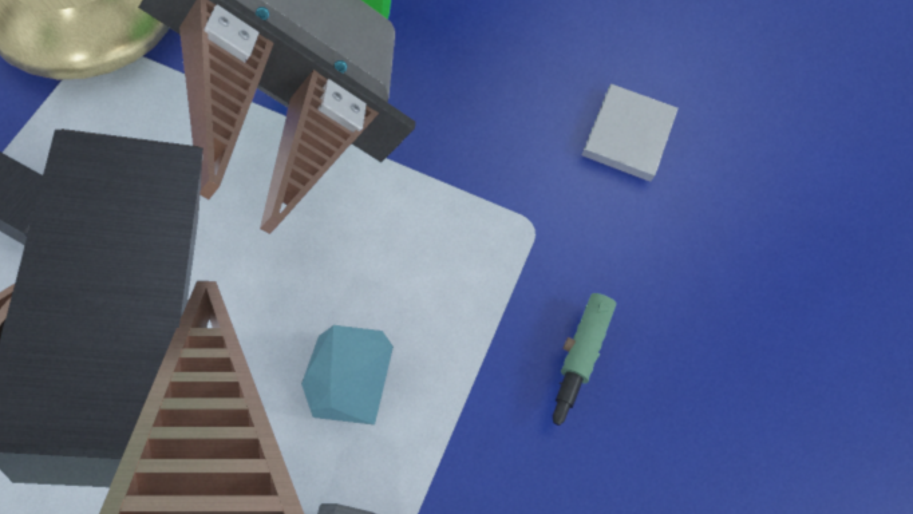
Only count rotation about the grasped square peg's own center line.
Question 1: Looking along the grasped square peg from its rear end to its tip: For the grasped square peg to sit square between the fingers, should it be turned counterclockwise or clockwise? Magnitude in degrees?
Counterclockwise, 12 deg
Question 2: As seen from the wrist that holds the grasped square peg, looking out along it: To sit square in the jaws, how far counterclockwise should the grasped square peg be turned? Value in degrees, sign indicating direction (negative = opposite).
+12
